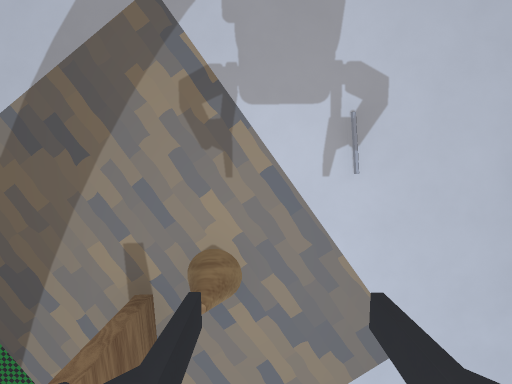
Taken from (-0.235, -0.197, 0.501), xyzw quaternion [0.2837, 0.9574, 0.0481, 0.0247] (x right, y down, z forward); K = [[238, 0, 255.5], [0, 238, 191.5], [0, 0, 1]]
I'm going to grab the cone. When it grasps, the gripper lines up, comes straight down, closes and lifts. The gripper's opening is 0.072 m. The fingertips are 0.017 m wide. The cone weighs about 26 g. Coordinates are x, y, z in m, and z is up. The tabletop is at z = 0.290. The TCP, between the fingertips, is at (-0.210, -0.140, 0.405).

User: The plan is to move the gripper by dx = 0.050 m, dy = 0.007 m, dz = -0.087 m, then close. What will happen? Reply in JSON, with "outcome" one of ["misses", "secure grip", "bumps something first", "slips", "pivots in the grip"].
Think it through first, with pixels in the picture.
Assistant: Open fingertips: (182, 283) and (271, 284)
Their height above the table: 0.028 m
Way in: clear.
The fingers overlap it by 0.025 m from their tips.
Width at the pads: 0.028 m
Once gripped, the pads press on it about 20° from head-on.
Weight: about 26 g
Center of mass: (211, 283), 0.005 m horizontally from the middle of where it's gripped
The pads can hold that.
Answer: {"outcome": "secure grip"}
